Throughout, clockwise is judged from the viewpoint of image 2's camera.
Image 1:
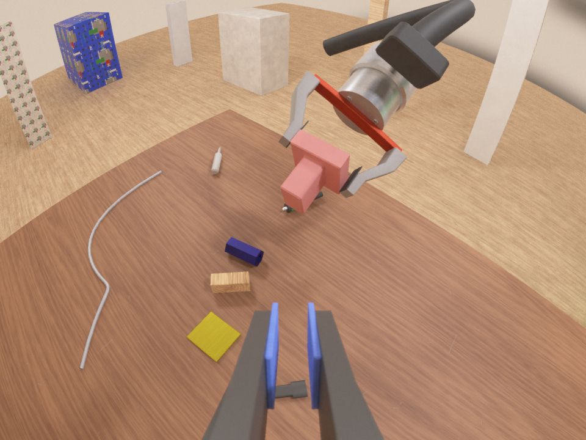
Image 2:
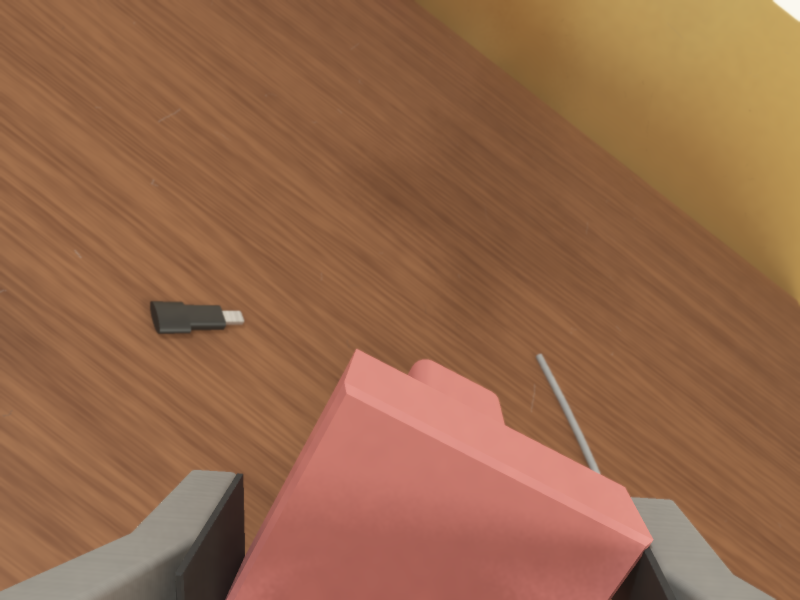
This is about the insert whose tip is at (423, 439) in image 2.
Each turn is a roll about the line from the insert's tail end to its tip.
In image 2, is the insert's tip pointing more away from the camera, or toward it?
away
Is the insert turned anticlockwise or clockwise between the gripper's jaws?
clockwise
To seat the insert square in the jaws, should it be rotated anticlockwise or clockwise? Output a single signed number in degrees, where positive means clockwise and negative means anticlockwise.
-26
